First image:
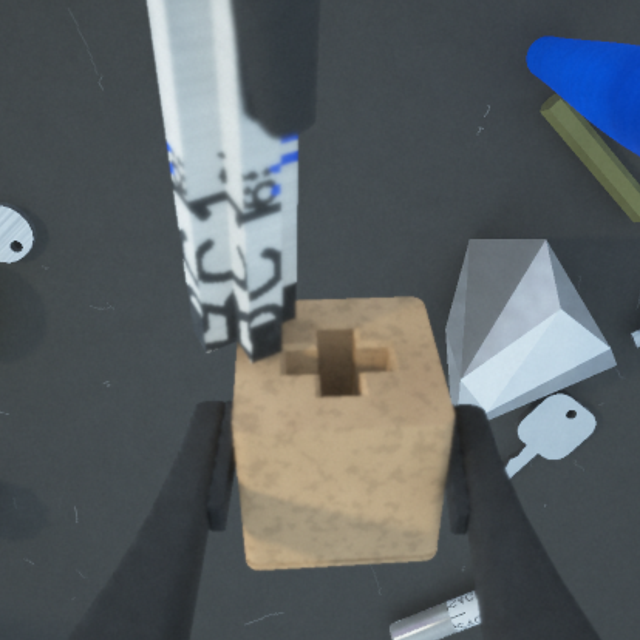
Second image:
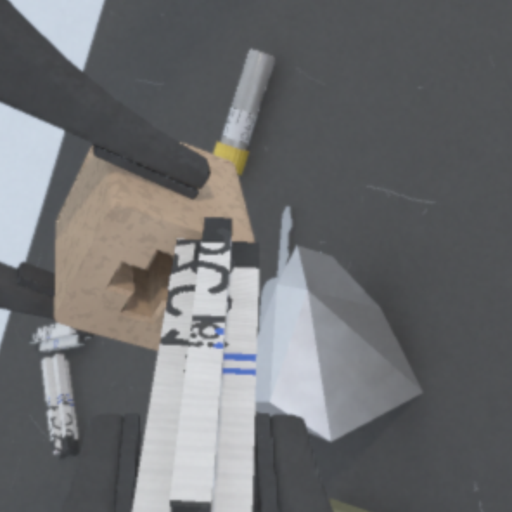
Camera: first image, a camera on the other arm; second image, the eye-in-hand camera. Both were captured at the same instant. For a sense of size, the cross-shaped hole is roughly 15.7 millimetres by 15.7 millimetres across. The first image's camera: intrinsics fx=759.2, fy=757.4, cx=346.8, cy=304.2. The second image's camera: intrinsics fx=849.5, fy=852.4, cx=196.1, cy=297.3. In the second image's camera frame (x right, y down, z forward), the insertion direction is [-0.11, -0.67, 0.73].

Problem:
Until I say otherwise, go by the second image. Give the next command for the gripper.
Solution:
Swing the gripped piece's tail end 10.2° to the right and 5.0° away from the viewer, pivoting on its tip. Turn it 26.9° clockwise, as seen from its tail end. Move the gripped piece 12.6 mm to the left and 8.2 mm away from the viewer. Then push it straight in.
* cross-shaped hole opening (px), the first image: (338, 357)
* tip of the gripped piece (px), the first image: (245, 326)
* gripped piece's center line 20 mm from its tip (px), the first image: (239, 227)
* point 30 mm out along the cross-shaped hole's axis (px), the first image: (339, 174)
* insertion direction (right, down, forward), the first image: [-0.02, 0.81, 0.58]
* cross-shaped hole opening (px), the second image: (155, 288)
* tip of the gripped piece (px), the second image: (218, 250)
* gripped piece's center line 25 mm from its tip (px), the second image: (209, 342)
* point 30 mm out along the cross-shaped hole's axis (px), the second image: (169, 410)
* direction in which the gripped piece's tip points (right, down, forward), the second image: [0.07, -0.62, 0.78]
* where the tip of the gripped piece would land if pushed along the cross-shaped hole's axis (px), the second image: (216, 243)
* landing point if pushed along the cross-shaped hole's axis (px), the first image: (246, 335)
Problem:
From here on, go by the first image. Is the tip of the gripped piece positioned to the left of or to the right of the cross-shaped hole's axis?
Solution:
left
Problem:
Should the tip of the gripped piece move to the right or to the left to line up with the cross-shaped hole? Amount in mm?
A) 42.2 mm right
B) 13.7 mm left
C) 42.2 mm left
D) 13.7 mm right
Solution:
D
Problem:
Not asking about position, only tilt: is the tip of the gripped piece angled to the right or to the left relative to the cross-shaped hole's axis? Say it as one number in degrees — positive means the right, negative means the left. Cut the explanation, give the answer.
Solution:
-1.4
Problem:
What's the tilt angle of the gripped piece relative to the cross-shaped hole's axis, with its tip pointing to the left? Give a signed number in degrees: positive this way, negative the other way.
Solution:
+1.4
